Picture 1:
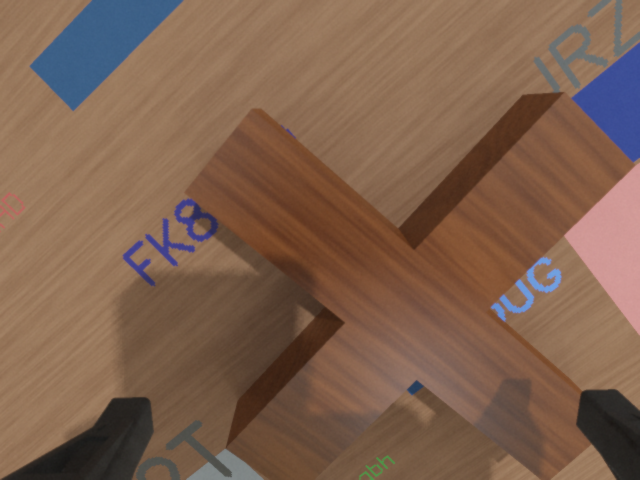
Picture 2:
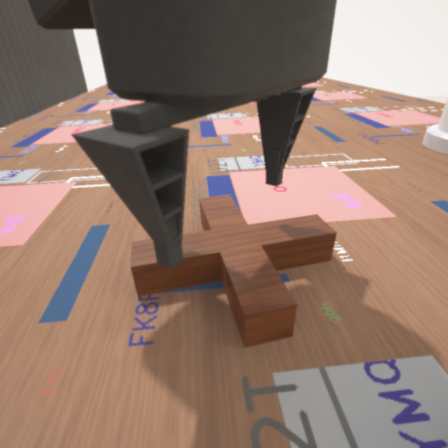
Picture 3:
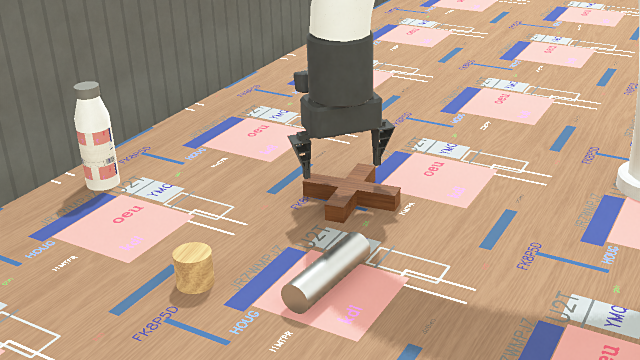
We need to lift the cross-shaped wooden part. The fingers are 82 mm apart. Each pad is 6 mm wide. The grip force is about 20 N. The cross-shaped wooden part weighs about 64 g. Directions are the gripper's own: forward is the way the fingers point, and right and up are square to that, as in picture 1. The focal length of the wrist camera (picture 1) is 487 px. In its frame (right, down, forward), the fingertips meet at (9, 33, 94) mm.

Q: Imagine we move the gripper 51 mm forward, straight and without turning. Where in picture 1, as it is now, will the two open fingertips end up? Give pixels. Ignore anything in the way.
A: (207, 309) and (486, 305)

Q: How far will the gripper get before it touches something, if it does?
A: About 25 mm

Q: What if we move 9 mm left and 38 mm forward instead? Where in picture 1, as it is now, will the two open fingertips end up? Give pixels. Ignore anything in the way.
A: (162, 329) and (468, 325)
